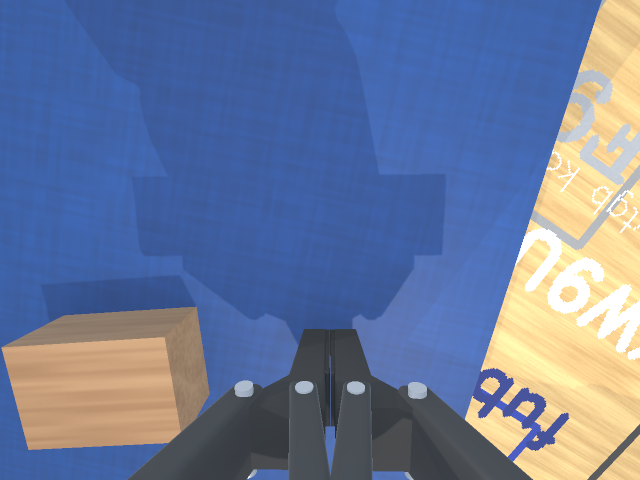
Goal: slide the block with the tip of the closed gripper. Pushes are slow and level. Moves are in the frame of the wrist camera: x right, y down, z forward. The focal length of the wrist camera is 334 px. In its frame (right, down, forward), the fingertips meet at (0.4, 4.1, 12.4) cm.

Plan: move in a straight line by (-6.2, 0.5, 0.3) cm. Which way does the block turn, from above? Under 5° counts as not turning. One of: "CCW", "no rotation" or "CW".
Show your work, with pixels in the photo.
The push goes from (329, 351) to (165, 362).
In the photo, it goes mostly left.
The center of mass is at (118, 373). Projected to the push's height, it's at (127, 364).
The push's line passes through the center of mass.
Pushing left, through the center of mass, slides it with almost no turn.
Answer: no rotation

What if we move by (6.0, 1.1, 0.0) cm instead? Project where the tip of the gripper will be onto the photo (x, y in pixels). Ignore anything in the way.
(493, 380)

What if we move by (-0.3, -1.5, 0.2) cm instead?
(321, 308)
